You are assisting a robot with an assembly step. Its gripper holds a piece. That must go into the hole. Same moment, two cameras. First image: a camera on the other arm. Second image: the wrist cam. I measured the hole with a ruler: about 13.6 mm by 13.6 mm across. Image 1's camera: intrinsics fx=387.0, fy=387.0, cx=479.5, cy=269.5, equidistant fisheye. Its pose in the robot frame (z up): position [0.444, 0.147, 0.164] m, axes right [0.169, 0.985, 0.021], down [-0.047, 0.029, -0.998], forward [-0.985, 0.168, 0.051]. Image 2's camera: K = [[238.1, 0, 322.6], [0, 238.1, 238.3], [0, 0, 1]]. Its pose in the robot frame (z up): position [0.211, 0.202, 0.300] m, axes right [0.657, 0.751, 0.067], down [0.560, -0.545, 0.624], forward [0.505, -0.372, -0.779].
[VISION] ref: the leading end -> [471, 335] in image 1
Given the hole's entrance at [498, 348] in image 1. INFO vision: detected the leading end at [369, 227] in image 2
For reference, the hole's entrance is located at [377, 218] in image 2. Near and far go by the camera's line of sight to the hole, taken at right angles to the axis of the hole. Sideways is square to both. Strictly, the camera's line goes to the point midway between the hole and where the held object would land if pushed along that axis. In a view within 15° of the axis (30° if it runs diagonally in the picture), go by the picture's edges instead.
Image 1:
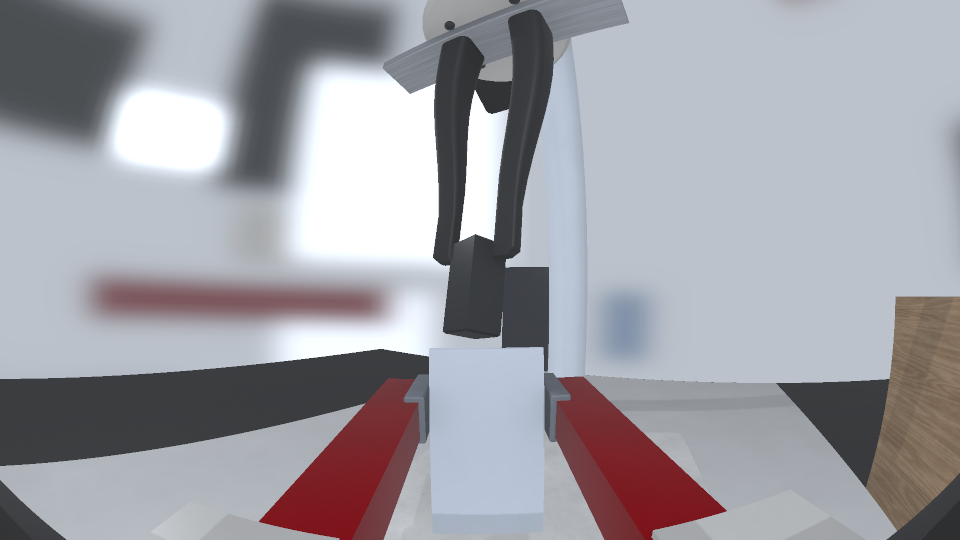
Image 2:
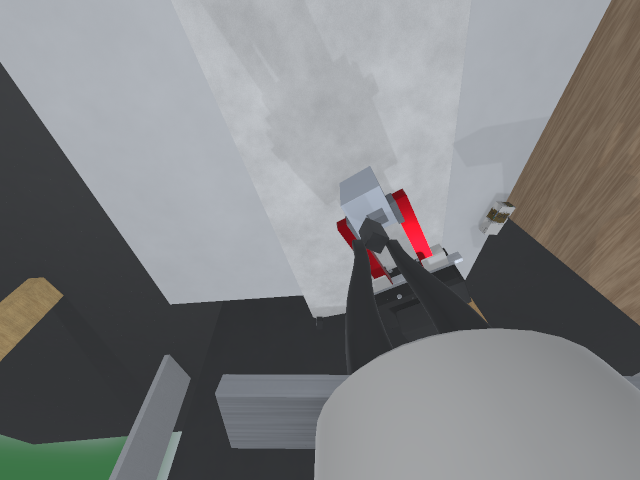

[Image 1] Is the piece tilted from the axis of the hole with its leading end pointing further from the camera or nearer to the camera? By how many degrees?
nearer, 5°
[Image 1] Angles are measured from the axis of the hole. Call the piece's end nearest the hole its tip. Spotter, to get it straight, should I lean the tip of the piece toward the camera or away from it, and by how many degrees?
Away from the camera, 5°
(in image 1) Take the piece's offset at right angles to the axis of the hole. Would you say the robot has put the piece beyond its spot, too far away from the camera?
No
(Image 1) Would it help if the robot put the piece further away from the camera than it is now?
Yes
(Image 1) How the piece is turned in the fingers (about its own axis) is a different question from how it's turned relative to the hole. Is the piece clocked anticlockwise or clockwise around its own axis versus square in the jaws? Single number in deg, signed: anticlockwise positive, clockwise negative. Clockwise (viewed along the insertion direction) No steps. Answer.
-23
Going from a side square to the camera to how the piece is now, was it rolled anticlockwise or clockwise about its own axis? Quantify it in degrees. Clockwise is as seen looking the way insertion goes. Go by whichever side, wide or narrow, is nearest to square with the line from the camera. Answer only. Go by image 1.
anticlockwise, 35°
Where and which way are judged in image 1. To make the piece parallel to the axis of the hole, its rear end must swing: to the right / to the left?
left
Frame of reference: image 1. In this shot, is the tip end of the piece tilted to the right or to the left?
It's tilted to the left.
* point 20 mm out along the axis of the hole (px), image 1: [497, 285]
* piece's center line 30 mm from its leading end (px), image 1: [479, 245]
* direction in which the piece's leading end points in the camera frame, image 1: [-0.08, 0.95, -0.30]
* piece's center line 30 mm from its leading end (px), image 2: [376, 243]
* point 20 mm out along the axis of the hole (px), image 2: [381, 230]
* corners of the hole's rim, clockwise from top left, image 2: [366, 215], [381, 207], [389, 221], [373, 228]
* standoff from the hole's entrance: 4.1 mm
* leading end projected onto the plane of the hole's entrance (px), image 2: [368, 224]
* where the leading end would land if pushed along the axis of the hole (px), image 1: [471, 348]
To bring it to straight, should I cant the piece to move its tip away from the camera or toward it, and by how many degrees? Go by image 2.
Tip toward the camera, 6°
